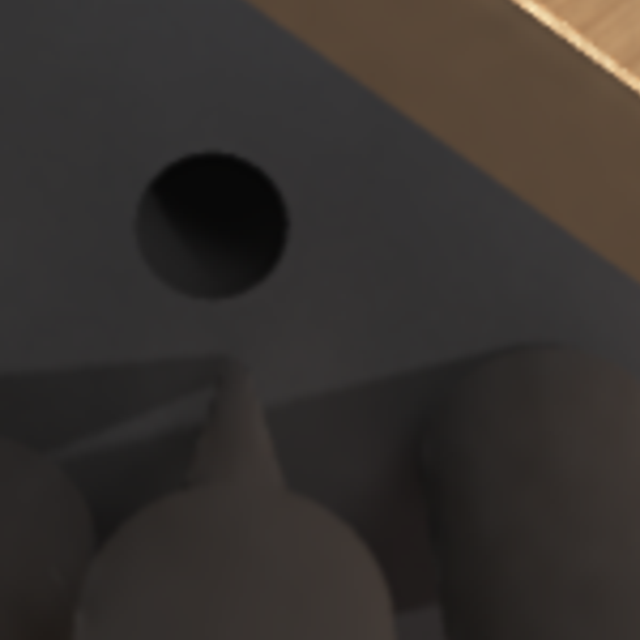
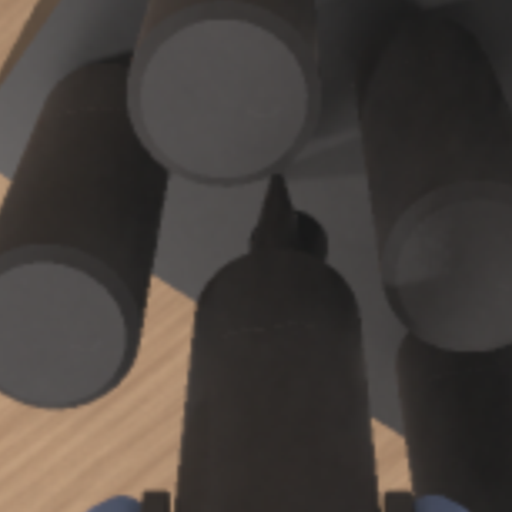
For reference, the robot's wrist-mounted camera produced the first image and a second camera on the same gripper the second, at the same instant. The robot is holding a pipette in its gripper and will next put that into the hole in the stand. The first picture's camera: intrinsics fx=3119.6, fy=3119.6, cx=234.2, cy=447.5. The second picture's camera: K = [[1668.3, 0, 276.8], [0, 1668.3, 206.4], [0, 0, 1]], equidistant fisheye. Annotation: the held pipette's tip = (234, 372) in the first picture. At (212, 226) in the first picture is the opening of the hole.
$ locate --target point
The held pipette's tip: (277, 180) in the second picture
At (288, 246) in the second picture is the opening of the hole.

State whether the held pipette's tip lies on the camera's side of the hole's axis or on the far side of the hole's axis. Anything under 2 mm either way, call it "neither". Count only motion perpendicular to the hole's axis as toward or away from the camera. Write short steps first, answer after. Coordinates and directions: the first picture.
The first picture: tip at (234, 372), hole at (212, 226)
The second picture: tip at (277, 180), hole at (288, 246)
Let g be the gap along the axis, d the offset away from the first picture's camera, and s the offset to the right in the first picture
s ≈ 1.2 mm
In the first picture it looks 7.3 mm out along the axis: 0.29 g + 0.96 d - 0.01 s = 7.3
In the second picture it looks -6.2 mm out along the axis: 0.39 g - 0.92 d - 0.03 s = -6.2
Solving: g = 1.3 mm, d = 7.2 mm
Final answer: Far side
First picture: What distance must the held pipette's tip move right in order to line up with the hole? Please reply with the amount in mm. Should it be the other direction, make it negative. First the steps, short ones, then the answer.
Tip at (234, 372), hole at (212, 226)
Gap along the axis ≈ 1.3 mm
Pushed straight in, it lands at (234, 364)
Its miss has a component of 24.1 px right
Scale that way ≈ 19.8 px/mm
Offset = 24.1 / 19.8 = 1.2 mm
Final answer: -1.2
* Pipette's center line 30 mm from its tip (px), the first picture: (234, 612)
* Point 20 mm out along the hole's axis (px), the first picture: (209, 357)
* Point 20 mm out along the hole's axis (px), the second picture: (290, 336)
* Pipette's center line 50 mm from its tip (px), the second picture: (277, 441)
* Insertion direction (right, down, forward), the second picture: [0.00, -0.37, 0.93]
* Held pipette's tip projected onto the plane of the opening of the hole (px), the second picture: (277, 175)
